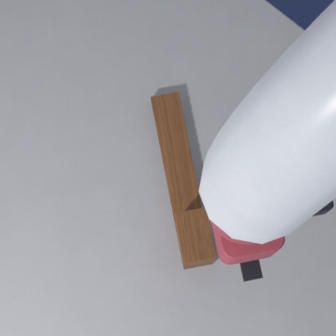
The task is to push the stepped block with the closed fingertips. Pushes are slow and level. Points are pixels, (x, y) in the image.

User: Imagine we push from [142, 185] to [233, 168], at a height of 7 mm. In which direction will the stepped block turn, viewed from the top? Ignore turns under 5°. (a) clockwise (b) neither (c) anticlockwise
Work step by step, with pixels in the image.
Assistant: In the image, it goes mostly right.
The center of mass is at [188, 210].
The push's line passes above the center of mass.
Pushing right, above the center of mass, turns it clockwise.
Answer: a
